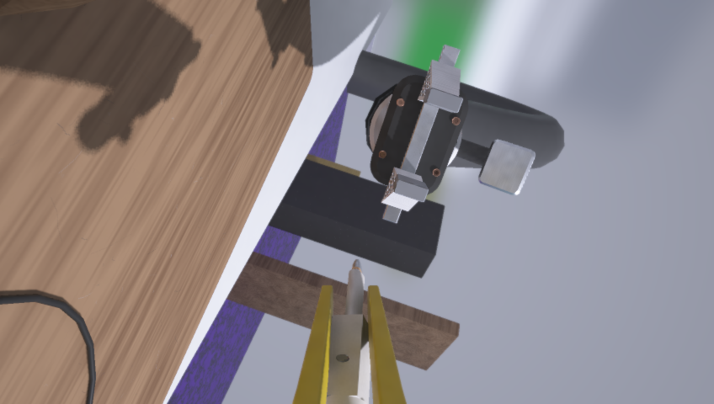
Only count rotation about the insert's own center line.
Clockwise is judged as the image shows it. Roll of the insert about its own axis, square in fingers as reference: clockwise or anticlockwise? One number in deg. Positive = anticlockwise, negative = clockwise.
14.5
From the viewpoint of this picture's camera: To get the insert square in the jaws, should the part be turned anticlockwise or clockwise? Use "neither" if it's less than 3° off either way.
clockwise
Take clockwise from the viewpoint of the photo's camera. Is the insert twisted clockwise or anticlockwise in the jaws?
anticlockwise
